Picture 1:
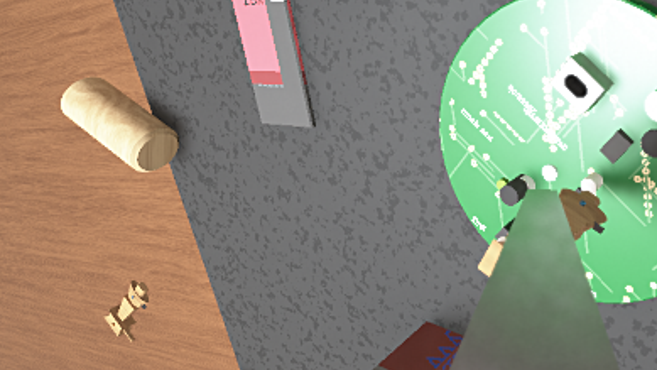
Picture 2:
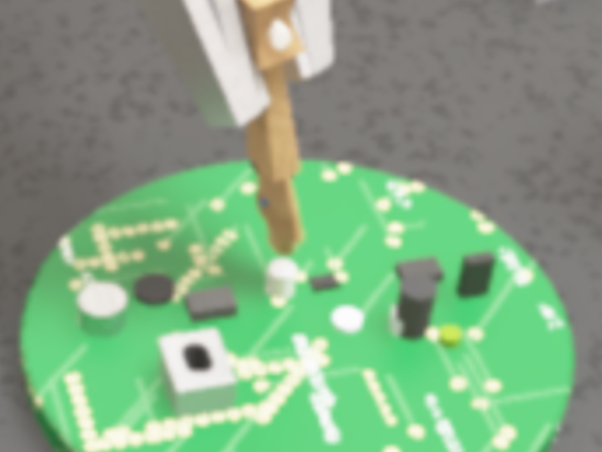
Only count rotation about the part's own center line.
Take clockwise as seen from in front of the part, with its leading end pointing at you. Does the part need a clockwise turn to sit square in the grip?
yes
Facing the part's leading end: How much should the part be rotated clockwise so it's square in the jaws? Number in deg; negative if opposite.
24
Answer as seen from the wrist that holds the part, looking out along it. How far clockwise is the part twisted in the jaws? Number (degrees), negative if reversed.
24
